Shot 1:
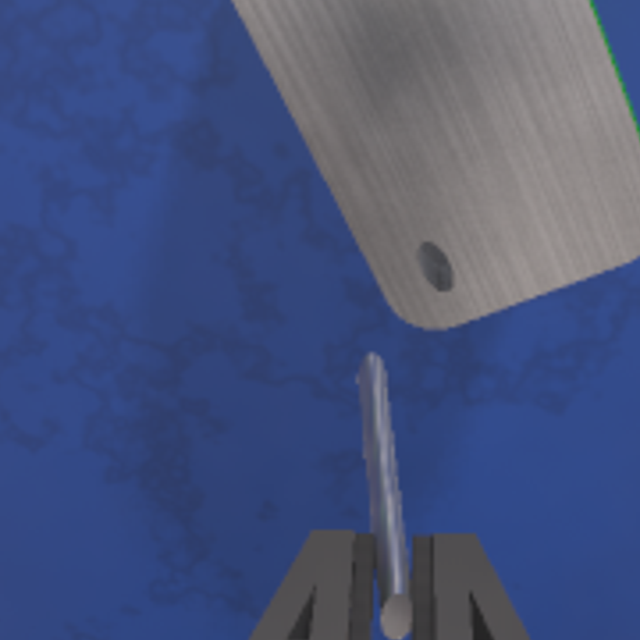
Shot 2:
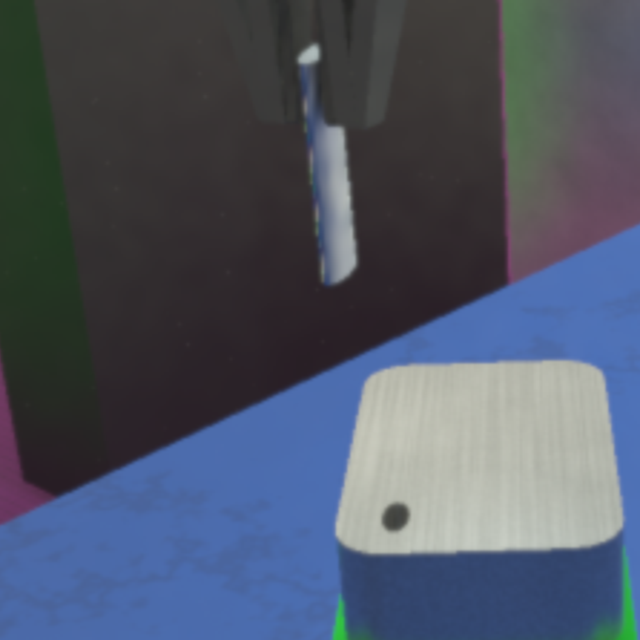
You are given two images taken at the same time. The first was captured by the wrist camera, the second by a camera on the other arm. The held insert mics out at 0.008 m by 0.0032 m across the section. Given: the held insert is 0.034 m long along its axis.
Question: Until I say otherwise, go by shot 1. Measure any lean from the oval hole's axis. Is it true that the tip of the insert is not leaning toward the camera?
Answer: No
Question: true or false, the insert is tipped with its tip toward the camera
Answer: true
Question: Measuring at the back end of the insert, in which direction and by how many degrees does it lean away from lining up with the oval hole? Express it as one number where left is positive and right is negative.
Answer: -4°
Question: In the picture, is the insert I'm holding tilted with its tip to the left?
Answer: Yes
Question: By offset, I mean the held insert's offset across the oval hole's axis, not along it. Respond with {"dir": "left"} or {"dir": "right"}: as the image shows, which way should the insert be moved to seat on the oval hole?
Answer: {"dir": "right"}
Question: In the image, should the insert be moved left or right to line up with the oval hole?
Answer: Right
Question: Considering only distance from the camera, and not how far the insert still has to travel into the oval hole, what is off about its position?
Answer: It is too close to the camera
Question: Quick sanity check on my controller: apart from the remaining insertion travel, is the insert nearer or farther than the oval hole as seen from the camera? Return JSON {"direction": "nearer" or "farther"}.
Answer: {"direction": "nearer"}
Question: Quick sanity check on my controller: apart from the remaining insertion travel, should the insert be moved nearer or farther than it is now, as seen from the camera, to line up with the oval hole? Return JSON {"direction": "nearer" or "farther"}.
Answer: {"direction": "farther"}
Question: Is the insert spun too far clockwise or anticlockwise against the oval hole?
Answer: clockwise
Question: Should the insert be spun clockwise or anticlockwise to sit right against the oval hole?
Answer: anticlockwise
